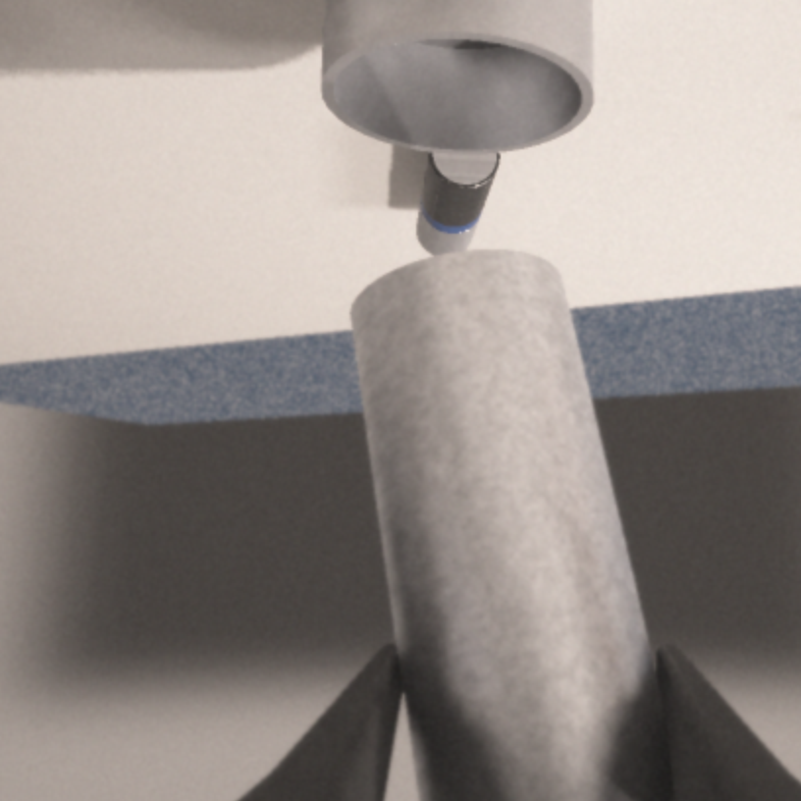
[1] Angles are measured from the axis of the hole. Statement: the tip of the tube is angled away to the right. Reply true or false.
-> false

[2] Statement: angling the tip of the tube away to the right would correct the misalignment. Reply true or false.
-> true

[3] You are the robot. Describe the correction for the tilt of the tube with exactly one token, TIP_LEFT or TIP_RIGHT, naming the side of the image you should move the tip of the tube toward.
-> TIP_RIGHT

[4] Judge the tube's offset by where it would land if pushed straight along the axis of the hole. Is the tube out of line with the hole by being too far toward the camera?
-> No

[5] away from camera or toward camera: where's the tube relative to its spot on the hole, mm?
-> away from camera, 4.4 mm

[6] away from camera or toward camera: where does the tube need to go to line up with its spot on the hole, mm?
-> toward camera, 4.4 mm

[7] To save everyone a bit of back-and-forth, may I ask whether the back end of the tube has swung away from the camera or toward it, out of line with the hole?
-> Toward

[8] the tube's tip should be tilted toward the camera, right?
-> yes
